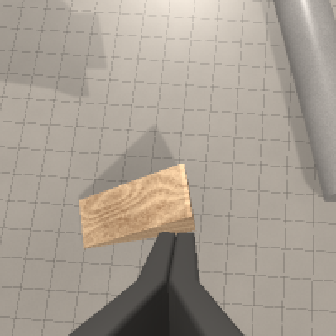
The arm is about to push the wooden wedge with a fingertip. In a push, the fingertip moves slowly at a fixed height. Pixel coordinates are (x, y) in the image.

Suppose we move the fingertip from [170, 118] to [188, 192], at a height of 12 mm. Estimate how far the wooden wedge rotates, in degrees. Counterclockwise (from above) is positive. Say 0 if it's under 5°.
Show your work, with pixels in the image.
In the image, it goes mostly down.
The center of mass is at [150, 208].
The push's line passes right of the center of mass.
Pushing down, right of the center of mass, turns it clockwise.
Answer: -63
